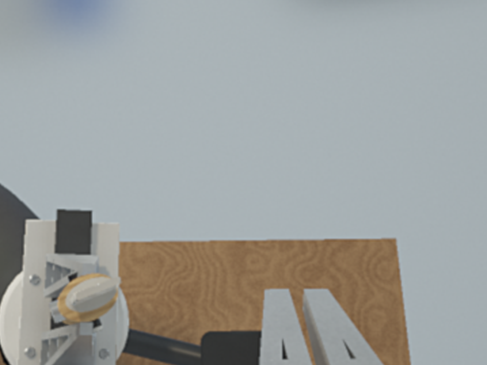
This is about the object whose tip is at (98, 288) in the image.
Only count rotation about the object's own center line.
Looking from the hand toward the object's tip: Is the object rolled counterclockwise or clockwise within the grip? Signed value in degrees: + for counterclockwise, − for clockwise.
-23
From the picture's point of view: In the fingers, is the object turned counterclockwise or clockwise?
Counterclockwise
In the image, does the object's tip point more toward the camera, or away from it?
Toward
